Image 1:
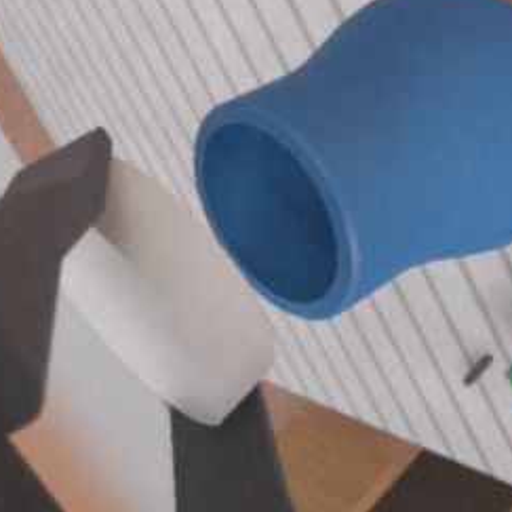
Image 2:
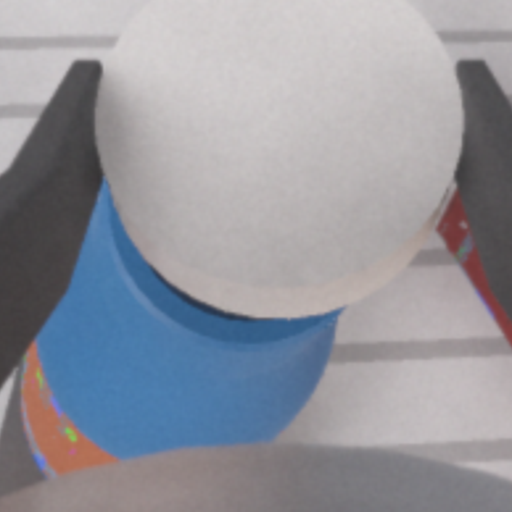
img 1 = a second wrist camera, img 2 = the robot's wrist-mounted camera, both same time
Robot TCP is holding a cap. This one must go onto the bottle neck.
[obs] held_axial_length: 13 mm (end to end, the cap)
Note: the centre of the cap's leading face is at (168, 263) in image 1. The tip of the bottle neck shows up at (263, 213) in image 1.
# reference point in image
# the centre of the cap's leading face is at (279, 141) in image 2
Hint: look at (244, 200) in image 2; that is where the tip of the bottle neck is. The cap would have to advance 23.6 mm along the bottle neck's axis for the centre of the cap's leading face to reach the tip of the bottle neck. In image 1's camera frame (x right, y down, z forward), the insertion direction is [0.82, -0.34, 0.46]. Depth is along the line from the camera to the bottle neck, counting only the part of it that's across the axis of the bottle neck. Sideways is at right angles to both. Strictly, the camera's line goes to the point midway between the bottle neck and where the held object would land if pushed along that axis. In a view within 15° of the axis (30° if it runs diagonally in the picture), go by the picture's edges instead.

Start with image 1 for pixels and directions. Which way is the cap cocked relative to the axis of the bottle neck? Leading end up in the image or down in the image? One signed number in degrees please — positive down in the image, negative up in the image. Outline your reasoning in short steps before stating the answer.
Leading end at (168, 263)
10 mm back along its center line: (129, 299)
If it were straight, that would be at (123, 288)
The difference has a component of 12.5 px down in the image
At about 5.68 px/mm, that's 12.5 / 5.68 = 2.2 mm
Its tail end leans asin(2.2 / 10) = 13° that way, so its leading end points up in the image
Answer: -13
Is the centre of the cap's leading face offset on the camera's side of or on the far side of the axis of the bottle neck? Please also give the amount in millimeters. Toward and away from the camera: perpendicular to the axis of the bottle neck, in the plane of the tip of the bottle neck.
0.0 mm
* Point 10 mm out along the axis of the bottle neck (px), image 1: (225, 234)
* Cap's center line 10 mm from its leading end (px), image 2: (279, 110)
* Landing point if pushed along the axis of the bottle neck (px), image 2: (245, 200)
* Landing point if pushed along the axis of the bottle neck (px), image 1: (263, 212)
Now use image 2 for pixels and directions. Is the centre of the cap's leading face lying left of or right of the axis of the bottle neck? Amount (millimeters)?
Right, 0.2 mm
